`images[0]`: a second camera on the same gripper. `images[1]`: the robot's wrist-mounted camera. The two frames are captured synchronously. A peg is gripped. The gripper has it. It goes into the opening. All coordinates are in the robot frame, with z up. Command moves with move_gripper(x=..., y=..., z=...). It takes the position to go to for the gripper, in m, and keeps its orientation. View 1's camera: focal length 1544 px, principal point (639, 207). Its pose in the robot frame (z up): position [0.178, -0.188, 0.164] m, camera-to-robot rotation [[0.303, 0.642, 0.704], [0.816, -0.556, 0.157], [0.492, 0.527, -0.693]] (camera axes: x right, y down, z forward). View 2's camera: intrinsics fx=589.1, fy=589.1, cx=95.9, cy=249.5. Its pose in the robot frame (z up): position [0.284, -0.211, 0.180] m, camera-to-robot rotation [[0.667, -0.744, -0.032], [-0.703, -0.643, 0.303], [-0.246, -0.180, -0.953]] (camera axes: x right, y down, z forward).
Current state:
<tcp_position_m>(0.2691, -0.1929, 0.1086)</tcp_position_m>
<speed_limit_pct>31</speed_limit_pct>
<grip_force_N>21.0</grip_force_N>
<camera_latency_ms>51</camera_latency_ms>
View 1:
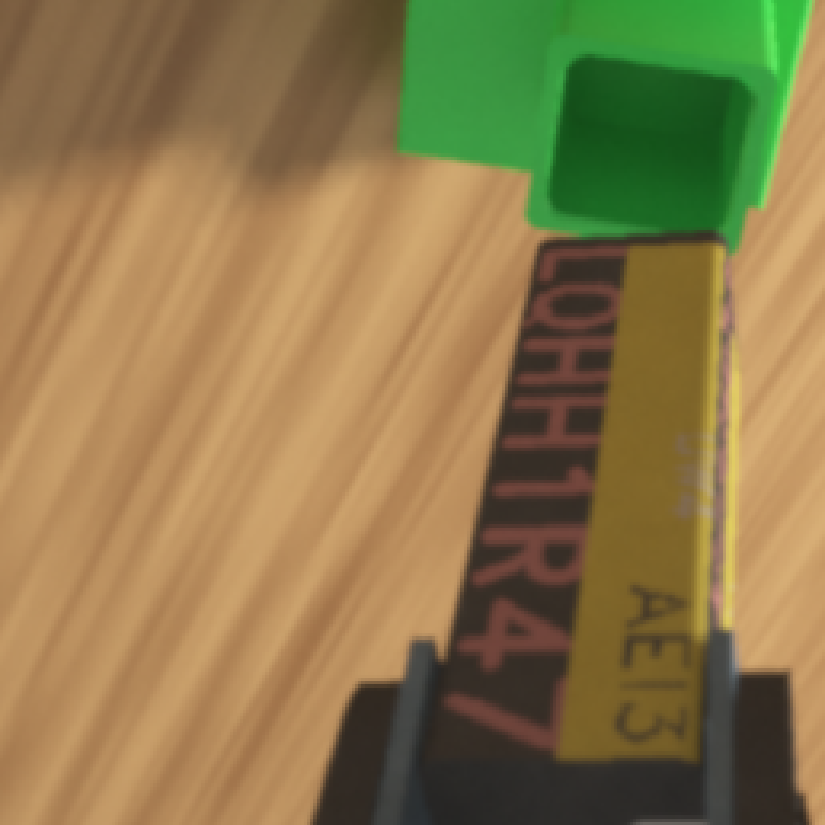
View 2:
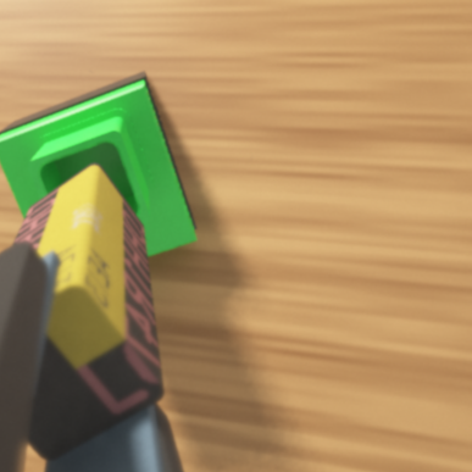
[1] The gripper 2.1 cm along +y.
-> move_gripper(x=0.2691, y=-0.1719, z=0.1086)

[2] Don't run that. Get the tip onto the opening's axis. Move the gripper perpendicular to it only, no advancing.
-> move_gripper(x=0.2672, y=-0.1923, z=0.1083)

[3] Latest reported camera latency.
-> 51 ms
